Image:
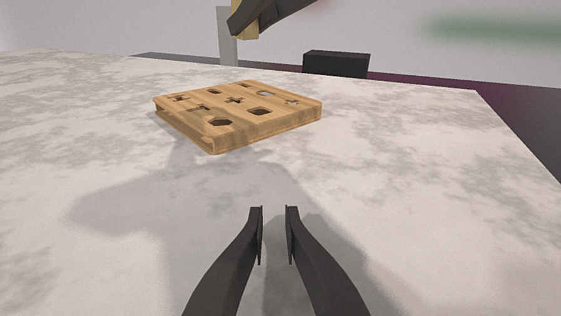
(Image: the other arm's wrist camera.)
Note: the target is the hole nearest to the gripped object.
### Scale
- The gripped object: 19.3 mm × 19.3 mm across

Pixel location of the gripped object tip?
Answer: [245, 37]
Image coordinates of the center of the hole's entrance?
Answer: [259, 110]
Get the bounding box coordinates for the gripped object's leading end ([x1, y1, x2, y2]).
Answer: [229, 34, 260, 40]
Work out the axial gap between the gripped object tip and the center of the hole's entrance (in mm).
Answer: 67.3 mm
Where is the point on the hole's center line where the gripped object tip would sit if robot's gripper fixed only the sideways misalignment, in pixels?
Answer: [258, 38]
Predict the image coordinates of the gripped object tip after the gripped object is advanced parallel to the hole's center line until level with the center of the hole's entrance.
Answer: [247, 109]
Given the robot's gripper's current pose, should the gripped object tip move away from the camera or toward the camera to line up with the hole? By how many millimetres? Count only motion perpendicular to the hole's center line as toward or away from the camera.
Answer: Hard to tell from this view: somewhere between 13.0 mm toward and 0.0 mm. A closer look or another angle would help.
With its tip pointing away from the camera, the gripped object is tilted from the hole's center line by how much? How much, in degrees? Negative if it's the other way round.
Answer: 5
